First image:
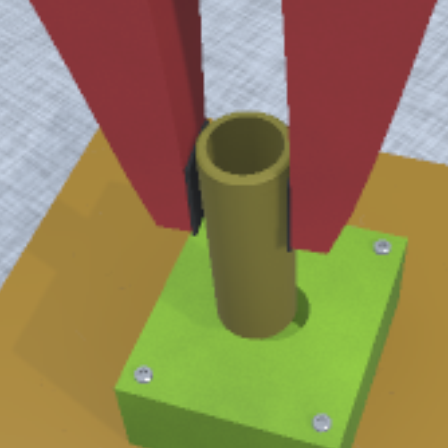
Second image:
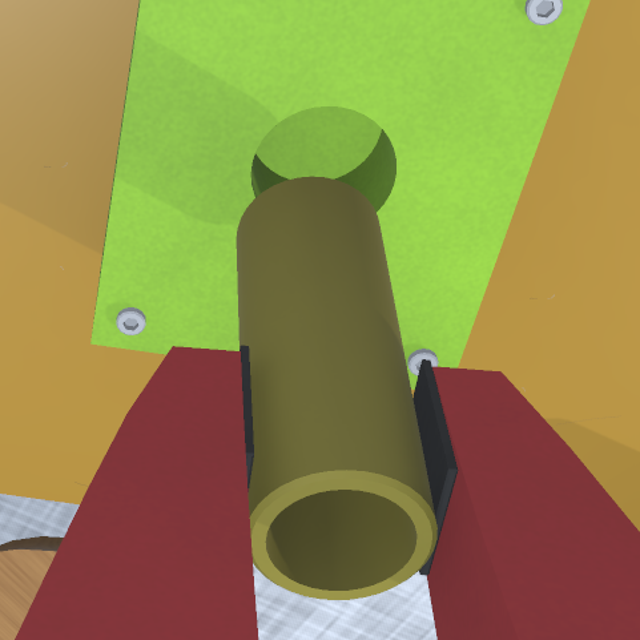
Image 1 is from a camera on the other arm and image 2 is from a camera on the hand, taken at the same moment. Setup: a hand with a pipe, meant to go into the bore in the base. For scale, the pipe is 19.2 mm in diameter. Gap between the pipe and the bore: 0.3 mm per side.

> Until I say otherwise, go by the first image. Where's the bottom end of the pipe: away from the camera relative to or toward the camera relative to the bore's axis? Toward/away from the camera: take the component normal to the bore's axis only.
Toward
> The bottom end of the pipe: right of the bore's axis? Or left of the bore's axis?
Left
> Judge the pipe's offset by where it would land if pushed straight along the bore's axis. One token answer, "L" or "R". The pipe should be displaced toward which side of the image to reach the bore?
R
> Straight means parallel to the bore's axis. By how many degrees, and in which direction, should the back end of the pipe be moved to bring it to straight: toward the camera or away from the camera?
3.9°, away from the camera
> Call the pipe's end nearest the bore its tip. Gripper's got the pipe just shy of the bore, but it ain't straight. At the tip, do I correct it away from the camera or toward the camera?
Toward
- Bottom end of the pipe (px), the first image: (256, 305)
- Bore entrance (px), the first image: (270, 308)
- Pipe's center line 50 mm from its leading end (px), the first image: (246, 161)
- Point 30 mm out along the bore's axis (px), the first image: (268, 226)
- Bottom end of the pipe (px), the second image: (307, 238)
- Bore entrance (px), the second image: (323, 173)
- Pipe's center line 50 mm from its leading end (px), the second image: (337, 510)
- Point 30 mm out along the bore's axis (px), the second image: (342, 291)
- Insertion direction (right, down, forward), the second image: [0.06, -0.58, 0.81]
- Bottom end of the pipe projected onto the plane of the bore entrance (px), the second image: (304, 209)
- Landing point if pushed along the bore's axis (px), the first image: (257, 325)
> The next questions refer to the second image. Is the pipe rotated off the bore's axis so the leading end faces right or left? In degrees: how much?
Right, 0.8°
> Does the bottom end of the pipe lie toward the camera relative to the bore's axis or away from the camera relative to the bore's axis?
Away
